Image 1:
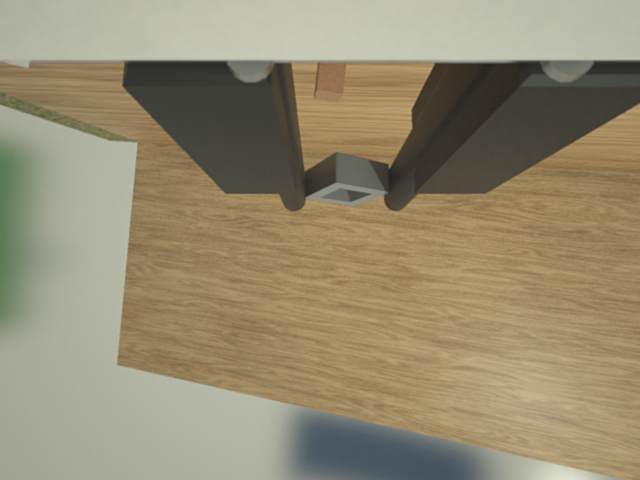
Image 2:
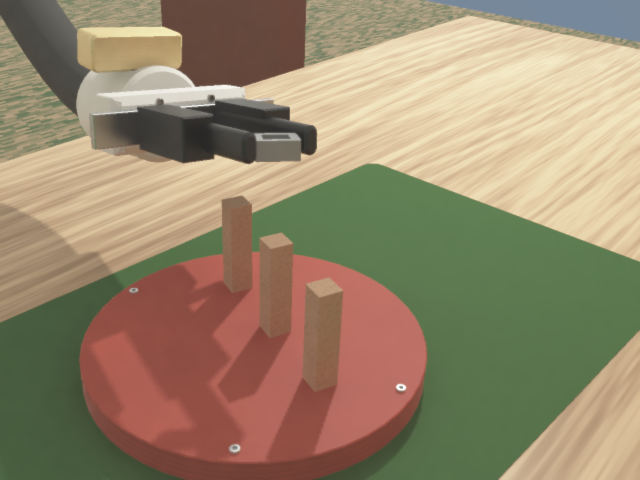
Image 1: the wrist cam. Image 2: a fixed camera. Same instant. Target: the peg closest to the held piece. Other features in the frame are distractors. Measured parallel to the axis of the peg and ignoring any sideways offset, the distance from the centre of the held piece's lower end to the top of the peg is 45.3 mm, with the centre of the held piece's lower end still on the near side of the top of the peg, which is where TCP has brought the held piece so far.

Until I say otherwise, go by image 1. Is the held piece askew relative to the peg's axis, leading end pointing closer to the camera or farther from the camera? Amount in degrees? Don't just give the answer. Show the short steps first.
If it were straight, the held piece would be seen about 80° from end-on
It's seen about 70° from end-on
Its tail end leans 80 - 70 = 10° closer to the camera, so its leading end points farther from the camera
Final answer: Farther, 10°
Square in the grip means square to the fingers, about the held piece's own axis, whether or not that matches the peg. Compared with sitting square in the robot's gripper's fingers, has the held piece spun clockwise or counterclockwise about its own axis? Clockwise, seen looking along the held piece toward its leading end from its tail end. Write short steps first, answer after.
Across its leading end, its midline runs from [318, 162] to [370, 173]
Square in the fingers, that would run from [314, 167] to [376, 167]
So it's rolled about 30° clockwise
Final answer: Clockwise
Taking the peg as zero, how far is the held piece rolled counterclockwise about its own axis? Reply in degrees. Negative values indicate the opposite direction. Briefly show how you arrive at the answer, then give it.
Across its leading end, its midline runs from [318, 162] to [370, 173]
Matched to the peg, that would run from [314, 166] to [375, 169]
So it's rolled about 21° clockwise
Final answer: -21
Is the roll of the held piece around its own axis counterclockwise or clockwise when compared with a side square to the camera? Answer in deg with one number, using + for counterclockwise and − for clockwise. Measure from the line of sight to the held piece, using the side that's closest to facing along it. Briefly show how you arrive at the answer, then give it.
Across its leading end, its midline runs from [318, 162] to [370, 173]
Square to the camera, that would run from [314, 168] to [376, 167]
So it's rolled about 34° clockwise
Final answer: -34
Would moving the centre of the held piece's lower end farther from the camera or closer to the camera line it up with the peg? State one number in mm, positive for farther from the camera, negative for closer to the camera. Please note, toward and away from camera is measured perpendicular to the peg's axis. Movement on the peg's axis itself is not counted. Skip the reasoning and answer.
+4.7
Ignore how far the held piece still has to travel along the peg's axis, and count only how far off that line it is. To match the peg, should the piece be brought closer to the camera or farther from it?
Farther
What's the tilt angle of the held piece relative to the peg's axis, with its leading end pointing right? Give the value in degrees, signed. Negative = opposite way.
-6
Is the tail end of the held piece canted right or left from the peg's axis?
Right
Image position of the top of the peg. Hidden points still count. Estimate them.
[350, 49]
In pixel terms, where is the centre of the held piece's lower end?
[345, 167]
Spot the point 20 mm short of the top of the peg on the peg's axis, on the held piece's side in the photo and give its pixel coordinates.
[345, 102]
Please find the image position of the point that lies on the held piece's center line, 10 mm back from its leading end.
[345, 194]
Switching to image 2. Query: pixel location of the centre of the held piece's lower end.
[275, 157]
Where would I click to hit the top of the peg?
[276, 240]
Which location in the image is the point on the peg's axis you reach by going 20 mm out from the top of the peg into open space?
[276, 206]
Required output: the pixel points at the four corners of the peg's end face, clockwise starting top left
[259, 237], [281, 232], [293, 243], [270, 248]
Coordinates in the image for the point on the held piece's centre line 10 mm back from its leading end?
[275, 137]
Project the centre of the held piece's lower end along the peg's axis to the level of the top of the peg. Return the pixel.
[275, 235]
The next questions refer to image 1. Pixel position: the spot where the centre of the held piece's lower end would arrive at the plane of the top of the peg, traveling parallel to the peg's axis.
[358, 43]
